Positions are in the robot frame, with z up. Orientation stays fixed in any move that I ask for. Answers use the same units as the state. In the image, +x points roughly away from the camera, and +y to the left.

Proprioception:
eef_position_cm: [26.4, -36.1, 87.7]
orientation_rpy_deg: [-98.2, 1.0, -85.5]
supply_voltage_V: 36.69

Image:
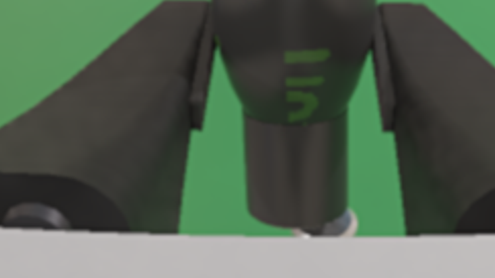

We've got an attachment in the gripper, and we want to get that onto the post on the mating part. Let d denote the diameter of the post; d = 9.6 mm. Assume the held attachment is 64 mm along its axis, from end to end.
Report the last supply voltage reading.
36.69 V
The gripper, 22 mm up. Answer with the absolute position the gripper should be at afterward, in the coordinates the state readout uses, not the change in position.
[26.4, -36.1, 89.9]
